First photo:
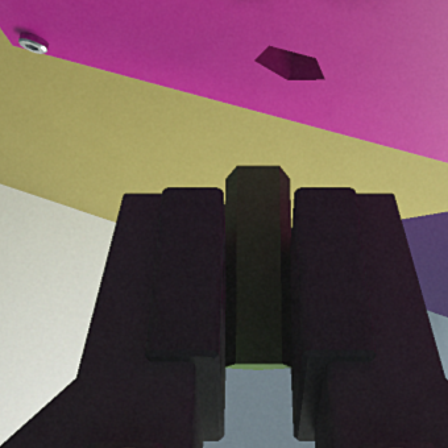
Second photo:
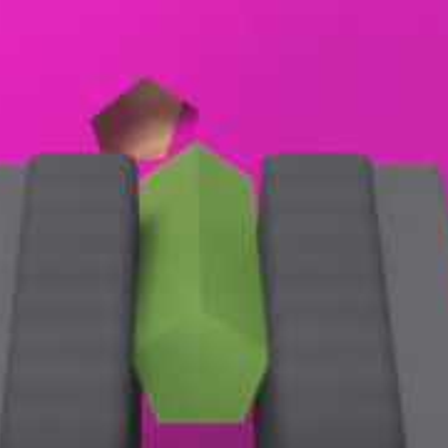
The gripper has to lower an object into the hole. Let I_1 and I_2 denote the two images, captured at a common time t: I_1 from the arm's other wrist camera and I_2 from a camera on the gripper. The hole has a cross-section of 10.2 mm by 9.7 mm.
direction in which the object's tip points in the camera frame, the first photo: [0.00, -0.96, 0.28]
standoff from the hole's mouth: 16.0 mm
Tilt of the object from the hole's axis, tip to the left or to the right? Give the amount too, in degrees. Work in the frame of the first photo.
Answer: 15 deg left
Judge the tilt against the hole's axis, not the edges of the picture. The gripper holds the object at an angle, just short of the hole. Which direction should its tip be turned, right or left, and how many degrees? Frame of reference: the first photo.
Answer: Right, 15 degrees
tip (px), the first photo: (257, 175)
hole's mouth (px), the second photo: (145, 133)
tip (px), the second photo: (196, 195)
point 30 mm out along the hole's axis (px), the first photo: (229, 278)
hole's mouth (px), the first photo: (290, 65)
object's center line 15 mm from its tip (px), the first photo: (258, 288)
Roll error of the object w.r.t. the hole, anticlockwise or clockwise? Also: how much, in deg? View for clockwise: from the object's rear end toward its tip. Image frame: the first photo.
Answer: 1 deg anticlockwise
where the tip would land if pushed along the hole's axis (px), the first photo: (289, 65)
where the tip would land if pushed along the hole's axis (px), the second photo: (146, 132)
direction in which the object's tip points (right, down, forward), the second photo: [0.00, -0.46, 0.89]
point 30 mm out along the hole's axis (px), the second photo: (252, 268)
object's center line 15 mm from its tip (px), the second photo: (198, 292)
